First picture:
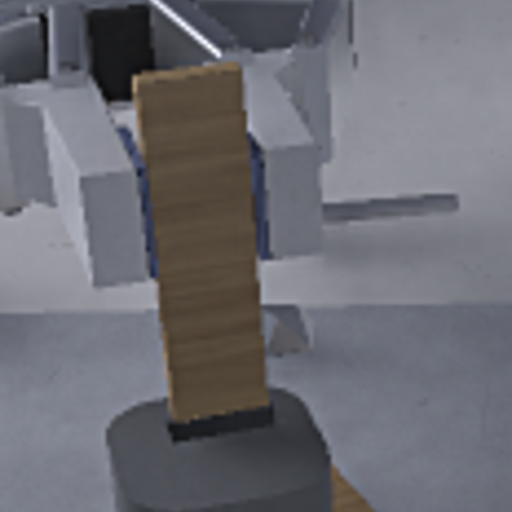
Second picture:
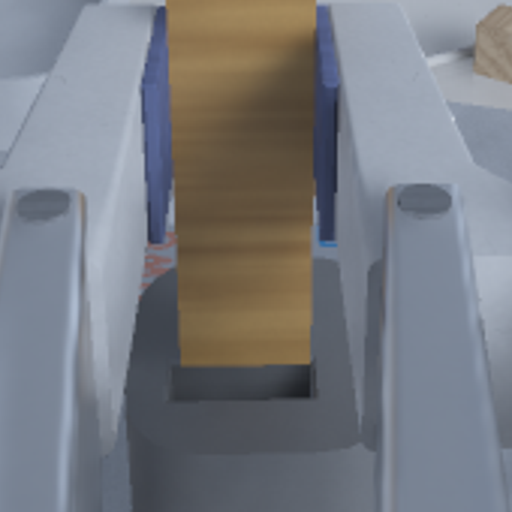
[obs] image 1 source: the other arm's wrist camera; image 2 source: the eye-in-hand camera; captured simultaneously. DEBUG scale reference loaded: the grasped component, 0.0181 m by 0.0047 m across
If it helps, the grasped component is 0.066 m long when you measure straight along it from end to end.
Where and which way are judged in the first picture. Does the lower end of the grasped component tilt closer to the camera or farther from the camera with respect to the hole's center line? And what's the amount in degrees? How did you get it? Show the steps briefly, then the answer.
Lower end at (219, 408)
50 mm back along its center line: (195, 160)
If it were straight, that would be at (196, 159)
The difference has a component of 0.1 px closer to the camera
At about 2.14 px/mm, that's 0.1 / 2.14 = 0.0 mm
Its upper end leans asin(0.0 / 50) = 0° that way
So: 0 deg
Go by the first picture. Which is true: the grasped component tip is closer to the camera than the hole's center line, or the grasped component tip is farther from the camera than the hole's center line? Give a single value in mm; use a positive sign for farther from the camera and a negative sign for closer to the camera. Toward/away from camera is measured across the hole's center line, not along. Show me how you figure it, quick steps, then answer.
The first picture: lower end at (219, 408), hole at (224, 422)
The second picture: lower end at (245, 354), hole at (240, 378)
Let g be the gap along the axis, d the offset away from the first picture's camera, and s the offset to the right in the first picture
s ≈ -0.6 mm
In the first picture it looks 2.8 mm out along the axis: 0.86 g + 0.51 d = 2.8
In the second picture it looks 3.1 mm out along the axis: 0.73 g - 0.68 d + 0.13 s = 3.1
Solving: g = 3.7 mm, d = -0.7 mm
So: -0.7
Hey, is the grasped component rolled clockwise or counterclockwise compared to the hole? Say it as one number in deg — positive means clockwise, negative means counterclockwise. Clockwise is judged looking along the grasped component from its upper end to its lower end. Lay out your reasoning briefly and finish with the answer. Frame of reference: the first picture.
Across its lower end, its midline runs from (172, 416) to (266, 400)
Matched to the hole, that would run from (172, 416) to (266, 400)
So it's rolled about 0°
So: 0
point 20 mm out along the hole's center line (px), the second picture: (238, 262)
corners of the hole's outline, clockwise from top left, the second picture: (171, 362), (310, 359), (313, 395), (167, 398)
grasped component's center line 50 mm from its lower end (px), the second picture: (241, 35)
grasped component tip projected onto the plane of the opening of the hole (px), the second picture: (246, 375)
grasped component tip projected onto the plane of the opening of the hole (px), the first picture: (221, 425)
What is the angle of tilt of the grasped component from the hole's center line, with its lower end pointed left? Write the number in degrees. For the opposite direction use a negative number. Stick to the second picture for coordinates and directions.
0
